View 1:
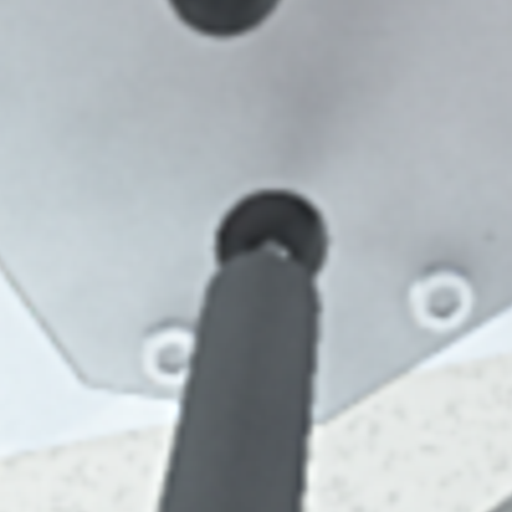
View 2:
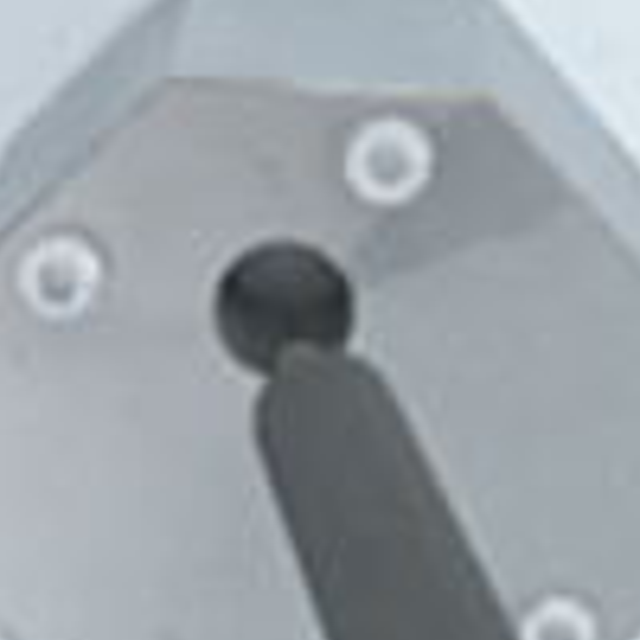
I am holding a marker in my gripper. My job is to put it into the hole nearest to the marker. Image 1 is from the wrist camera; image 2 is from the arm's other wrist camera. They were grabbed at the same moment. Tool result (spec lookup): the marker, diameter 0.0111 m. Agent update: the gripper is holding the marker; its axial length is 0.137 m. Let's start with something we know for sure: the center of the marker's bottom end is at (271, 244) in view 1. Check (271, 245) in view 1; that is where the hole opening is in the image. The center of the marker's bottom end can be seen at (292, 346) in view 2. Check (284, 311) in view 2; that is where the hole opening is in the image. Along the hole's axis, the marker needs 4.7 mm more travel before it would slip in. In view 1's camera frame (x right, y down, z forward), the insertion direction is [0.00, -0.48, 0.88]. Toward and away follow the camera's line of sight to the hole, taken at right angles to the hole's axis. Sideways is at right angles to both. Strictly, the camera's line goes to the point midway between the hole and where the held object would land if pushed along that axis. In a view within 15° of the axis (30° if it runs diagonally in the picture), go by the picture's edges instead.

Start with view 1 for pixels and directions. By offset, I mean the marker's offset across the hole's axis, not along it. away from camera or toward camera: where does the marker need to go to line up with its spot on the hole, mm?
away from camera, 1.7 mm

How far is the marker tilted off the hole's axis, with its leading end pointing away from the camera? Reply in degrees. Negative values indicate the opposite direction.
3

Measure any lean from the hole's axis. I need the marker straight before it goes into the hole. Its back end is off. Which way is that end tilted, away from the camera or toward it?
Toward the camera.

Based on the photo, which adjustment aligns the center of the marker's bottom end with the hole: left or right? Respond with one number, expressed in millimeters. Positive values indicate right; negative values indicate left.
0.0

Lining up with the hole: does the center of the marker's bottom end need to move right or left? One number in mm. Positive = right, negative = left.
0.0

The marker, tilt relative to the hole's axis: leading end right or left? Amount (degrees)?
right, 8 degrees

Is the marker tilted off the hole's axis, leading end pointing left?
no
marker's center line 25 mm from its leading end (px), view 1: (258, 328)
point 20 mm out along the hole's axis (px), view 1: (293, 310)
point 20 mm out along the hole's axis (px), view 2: (277, 389)
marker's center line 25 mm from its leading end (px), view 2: (335, 444)
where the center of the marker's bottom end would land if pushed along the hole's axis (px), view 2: (294, 328)
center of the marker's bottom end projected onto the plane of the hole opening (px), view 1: (266, 230)
